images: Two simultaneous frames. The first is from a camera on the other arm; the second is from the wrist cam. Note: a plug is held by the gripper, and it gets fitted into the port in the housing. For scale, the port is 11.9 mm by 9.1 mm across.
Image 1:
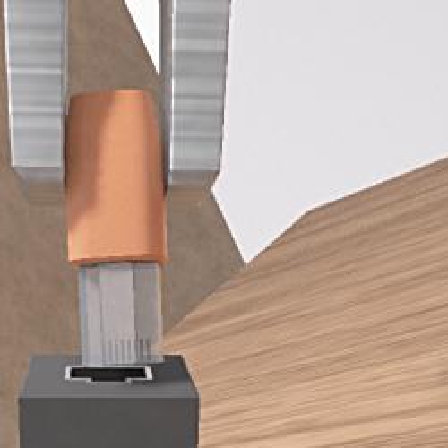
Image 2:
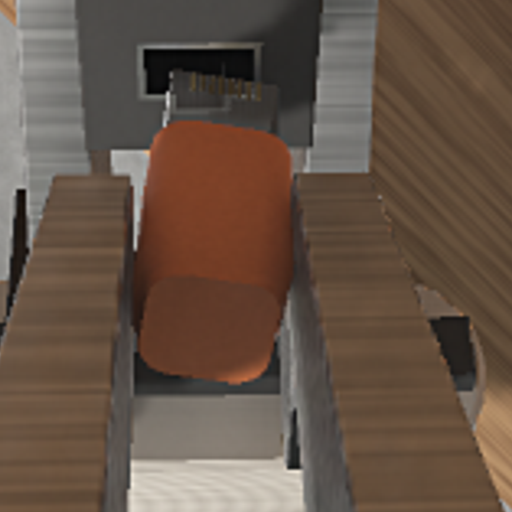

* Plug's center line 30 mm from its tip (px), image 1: (115, 164)
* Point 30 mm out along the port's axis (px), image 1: (108, 172)
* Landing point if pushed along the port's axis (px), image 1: (123, 377)
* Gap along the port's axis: 1.9 mm
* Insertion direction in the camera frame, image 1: [-0.01, 0.95, 0.31]
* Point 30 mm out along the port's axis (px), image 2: (201, 288)

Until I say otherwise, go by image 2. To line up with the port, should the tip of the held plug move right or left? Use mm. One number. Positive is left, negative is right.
2.3

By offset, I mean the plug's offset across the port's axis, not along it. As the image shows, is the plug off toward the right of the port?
Yes

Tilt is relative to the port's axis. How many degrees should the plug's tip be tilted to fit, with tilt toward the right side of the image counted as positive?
-2°

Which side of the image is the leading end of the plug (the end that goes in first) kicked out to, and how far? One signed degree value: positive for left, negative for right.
-2°
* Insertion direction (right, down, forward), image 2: [-0.05, -0.70, 0.71]

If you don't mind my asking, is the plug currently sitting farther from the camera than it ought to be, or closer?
farther

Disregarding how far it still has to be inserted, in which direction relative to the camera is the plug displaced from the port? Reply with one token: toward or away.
away
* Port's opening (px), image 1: (108, 372)
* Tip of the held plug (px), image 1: (124, 365)
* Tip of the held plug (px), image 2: (221, 102)

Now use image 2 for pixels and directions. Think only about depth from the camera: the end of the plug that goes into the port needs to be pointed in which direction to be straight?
Toward the camera

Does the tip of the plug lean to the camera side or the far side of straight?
It leans to the far side, by 14°.
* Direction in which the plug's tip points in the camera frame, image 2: [-0.01, -0.51, 0.86]
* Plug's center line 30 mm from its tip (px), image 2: (212, 268)

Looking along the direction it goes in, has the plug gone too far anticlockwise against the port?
No

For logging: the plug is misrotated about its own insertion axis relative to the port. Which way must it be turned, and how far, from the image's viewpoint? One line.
counterclockwise 9 degrees
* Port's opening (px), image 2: (199, 71)
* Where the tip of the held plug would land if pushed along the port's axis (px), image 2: (220, 90)

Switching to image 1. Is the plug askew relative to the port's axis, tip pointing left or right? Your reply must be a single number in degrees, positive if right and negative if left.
3

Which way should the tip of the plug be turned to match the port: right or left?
Left
